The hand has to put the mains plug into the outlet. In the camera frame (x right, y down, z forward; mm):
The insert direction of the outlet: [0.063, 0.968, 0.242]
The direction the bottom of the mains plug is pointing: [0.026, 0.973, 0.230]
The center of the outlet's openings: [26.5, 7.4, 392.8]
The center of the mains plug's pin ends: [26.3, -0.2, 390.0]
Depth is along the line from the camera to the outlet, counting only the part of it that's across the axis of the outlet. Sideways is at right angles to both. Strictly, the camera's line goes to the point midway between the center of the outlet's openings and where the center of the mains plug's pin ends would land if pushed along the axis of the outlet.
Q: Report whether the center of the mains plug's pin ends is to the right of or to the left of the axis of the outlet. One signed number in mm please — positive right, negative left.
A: 0

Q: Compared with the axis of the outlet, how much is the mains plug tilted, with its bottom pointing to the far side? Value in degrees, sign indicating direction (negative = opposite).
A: -1

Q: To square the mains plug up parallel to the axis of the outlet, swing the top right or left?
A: Left

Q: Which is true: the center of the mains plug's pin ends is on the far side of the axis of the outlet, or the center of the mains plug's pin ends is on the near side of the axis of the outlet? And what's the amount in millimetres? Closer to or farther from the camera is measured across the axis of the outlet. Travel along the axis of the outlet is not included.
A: Near side, 1 mm
